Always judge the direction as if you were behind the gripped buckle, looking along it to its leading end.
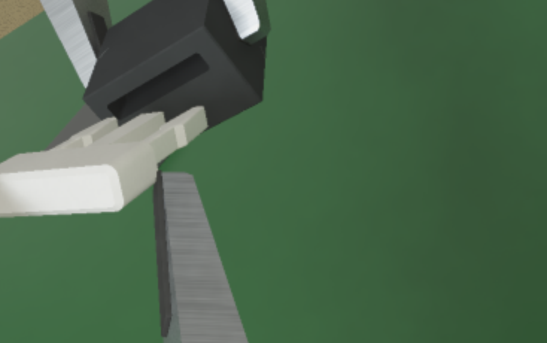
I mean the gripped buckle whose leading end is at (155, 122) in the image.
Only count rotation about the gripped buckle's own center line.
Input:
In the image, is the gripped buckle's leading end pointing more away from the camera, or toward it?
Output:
away
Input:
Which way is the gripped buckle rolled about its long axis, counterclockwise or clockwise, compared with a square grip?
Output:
counterclockwise
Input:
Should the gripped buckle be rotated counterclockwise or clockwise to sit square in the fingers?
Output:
clockwise
